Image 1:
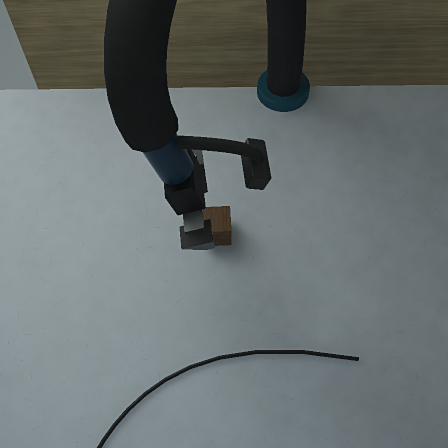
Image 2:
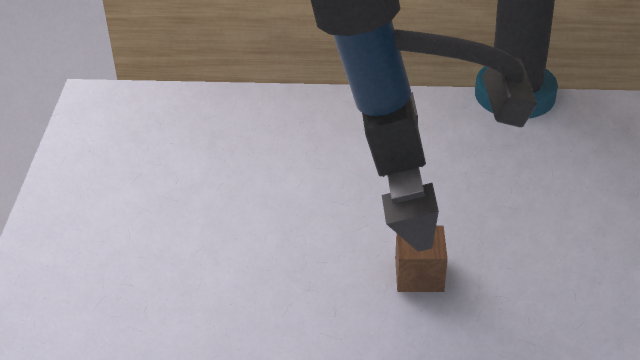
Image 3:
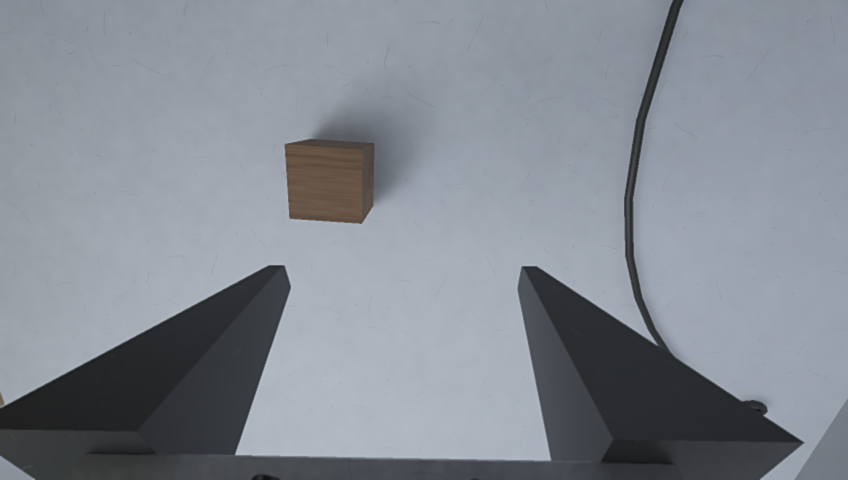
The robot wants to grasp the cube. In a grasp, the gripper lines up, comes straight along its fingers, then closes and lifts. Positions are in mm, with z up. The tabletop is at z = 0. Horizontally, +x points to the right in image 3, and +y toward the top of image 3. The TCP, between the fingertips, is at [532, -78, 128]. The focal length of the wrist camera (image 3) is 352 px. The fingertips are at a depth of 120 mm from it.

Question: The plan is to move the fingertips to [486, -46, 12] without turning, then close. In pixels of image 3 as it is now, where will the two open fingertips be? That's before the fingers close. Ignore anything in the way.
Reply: [279, 149] and [405, 149]

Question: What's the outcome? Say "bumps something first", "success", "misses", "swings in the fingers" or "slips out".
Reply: success

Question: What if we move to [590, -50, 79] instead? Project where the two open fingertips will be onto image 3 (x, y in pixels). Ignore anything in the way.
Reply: [451, 172] and [631, 172]

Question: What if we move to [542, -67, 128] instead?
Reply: [314, 248] and [553, 249]
